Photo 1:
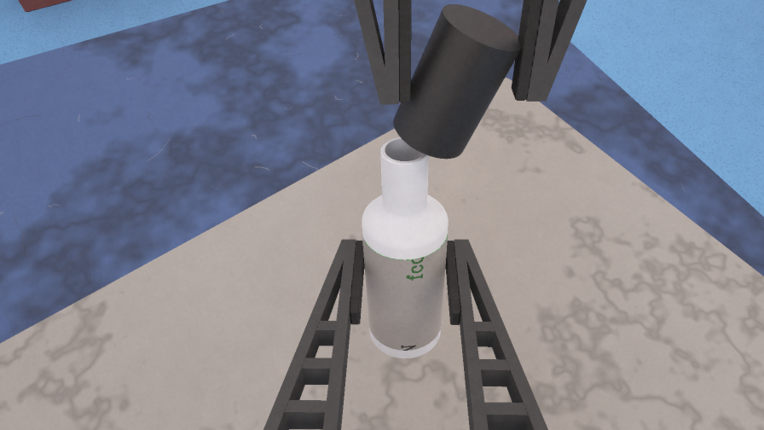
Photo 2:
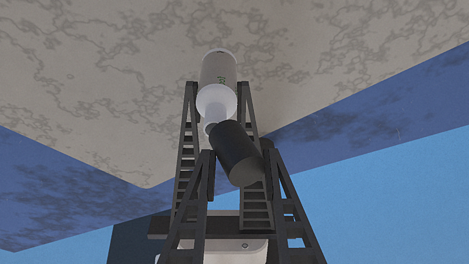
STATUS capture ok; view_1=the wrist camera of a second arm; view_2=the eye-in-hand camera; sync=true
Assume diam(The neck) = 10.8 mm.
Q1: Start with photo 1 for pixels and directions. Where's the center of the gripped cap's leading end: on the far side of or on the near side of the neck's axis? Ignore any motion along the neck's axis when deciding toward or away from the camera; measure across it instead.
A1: far side

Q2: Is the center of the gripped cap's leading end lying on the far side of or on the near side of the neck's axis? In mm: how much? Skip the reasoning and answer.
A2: far side, 0.7 mm

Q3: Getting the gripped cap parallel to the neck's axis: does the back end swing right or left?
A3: left

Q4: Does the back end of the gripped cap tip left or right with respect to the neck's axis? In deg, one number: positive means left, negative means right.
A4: -22

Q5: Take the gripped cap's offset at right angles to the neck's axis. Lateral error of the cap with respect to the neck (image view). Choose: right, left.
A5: Right

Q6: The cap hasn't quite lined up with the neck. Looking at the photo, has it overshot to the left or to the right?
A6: It has overshot to the right.
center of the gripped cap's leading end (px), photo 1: x=428, y=134
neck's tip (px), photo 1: x=404, y=149
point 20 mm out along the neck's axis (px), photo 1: x=404, y=66
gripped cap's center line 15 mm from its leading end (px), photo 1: x=458, y=76
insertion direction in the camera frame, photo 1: [0.03, 0.75, 0.66]
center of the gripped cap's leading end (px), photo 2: x=225, y=134
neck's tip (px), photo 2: x=214, y=130
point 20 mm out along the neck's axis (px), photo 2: x=212, y=160
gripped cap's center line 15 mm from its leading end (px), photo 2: x=237, y=155
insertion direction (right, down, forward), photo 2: [0.00, -0.64, 0.77]
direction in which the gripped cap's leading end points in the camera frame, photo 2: [-0.37, -0.59, 0.72]
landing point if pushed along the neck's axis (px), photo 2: x=225, y=129
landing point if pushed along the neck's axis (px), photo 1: x=428, y=148

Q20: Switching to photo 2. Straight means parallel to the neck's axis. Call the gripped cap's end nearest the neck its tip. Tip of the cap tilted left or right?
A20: Left

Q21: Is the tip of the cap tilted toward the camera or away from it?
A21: away
